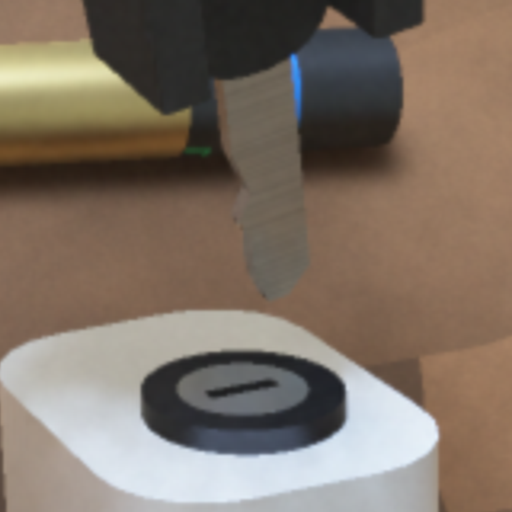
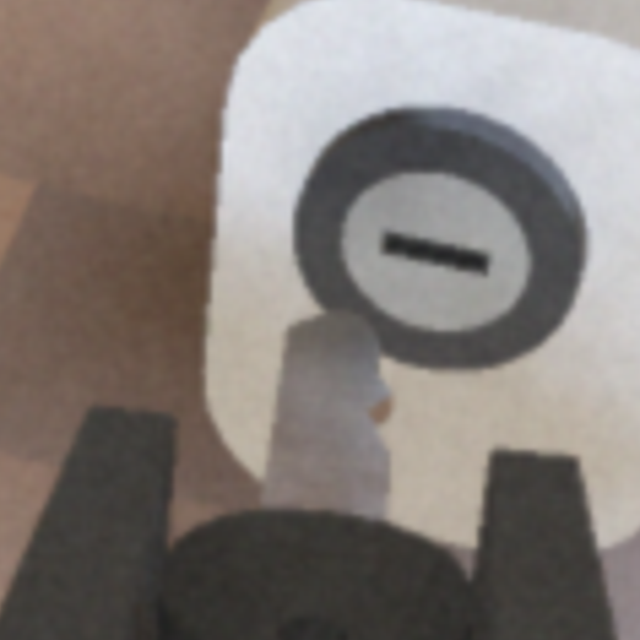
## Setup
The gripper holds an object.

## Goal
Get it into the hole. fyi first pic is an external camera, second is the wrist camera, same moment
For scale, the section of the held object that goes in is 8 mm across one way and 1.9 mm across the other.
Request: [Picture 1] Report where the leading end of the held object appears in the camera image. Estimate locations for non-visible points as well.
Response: (274, 293)
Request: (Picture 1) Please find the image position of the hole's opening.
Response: (242, 389)
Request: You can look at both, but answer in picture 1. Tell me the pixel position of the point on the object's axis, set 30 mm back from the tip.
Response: (251, 62)
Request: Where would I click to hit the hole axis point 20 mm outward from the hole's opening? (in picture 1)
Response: (235, 220)
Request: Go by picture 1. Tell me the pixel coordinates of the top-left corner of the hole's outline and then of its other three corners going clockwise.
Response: (203, 392), (271, 378), (281, 385), (212, 399)
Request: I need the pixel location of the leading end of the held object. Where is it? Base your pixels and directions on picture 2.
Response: (345, 324)
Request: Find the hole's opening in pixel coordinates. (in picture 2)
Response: (435, 252)
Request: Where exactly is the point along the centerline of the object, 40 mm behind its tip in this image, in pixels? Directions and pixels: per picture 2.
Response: (314, 621)
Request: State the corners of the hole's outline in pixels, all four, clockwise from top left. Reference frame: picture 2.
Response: (382, 229), (491, 252), (487, 276), (379, 252)
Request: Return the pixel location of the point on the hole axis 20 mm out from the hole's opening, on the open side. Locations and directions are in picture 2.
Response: (375, 415)
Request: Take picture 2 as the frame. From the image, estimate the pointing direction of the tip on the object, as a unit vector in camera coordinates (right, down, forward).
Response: [0.03, -0.34, 0.94]
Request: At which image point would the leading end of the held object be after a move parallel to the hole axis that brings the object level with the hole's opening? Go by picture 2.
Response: (377, 244)
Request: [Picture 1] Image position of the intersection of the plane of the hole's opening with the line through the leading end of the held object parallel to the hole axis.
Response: (276, 380)
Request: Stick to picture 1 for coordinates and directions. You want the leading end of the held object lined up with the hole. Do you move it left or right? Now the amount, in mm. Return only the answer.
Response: Left, 3.7 mm
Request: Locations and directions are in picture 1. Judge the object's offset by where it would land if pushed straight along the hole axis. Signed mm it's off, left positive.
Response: -3.7 mm
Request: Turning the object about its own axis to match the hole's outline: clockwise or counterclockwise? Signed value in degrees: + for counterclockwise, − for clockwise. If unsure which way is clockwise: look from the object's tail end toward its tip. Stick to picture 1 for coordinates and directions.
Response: -2
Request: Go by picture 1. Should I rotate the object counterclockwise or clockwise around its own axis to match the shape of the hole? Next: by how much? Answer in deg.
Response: Clockwise, 2 degrees
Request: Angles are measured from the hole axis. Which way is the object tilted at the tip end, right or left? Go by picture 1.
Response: Right
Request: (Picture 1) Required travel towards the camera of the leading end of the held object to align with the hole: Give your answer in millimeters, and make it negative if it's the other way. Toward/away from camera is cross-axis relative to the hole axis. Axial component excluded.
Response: 2.3
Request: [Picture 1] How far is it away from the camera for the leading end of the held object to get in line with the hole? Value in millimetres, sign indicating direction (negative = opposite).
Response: -2.3
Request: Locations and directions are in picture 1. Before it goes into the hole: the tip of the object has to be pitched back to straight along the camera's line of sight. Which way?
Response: Toward the lens
